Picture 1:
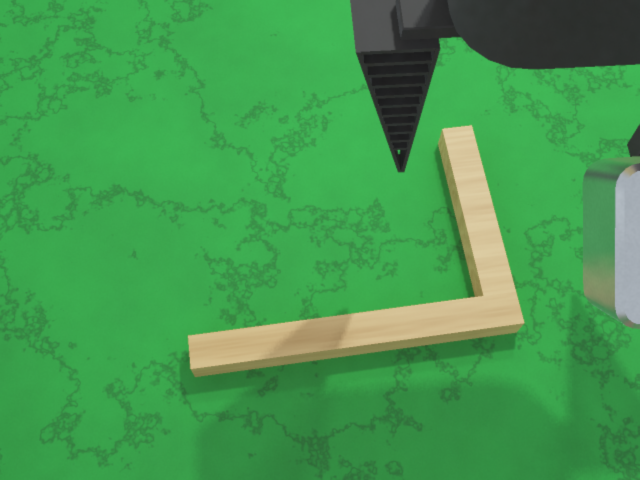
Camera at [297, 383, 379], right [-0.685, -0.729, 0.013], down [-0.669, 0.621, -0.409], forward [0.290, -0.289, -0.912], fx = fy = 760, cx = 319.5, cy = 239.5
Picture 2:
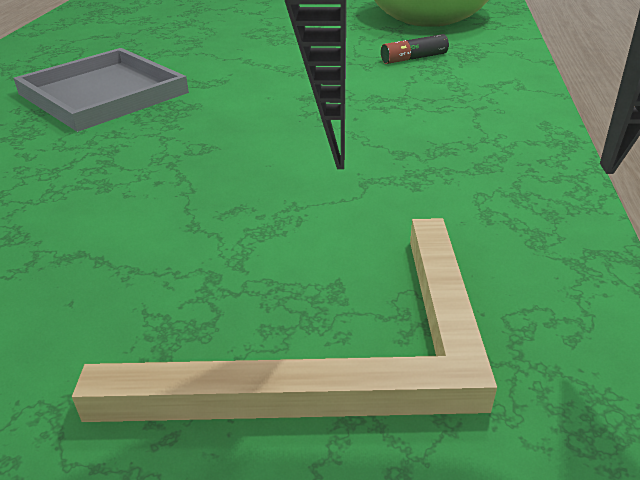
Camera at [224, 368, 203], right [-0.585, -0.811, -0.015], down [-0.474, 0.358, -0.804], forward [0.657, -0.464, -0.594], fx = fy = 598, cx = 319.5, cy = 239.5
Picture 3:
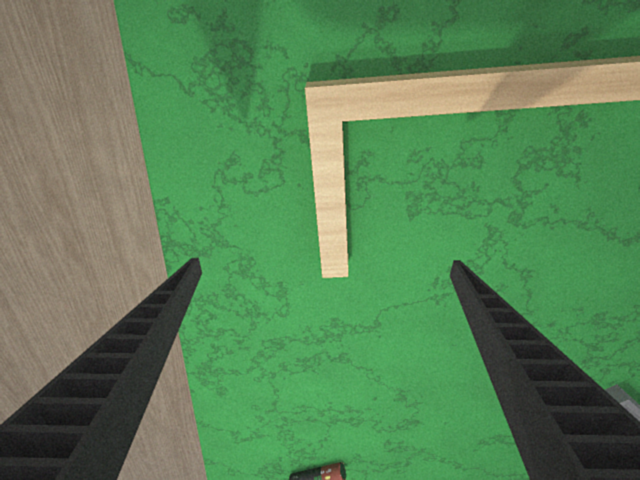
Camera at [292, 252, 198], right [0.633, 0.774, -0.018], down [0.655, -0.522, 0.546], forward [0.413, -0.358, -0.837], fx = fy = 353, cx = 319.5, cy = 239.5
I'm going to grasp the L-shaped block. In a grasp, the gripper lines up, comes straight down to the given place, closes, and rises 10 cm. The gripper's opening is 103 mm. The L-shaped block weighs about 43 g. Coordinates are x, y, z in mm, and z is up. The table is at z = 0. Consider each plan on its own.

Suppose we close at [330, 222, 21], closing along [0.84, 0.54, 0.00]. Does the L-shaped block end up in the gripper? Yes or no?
No

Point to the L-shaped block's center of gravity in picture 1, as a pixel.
[402, 286]

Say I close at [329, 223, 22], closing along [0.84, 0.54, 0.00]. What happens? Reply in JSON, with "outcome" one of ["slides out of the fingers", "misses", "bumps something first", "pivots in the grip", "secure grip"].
{"outcome": "misses"}

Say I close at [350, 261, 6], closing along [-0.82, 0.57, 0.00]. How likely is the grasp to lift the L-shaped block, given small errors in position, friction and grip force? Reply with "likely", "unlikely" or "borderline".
likely

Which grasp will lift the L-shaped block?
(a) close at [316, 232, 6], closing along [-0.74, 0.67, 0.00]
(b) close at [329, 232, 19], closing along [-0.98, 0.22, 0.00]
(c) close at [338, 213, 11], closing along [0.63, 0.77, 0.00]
(c)
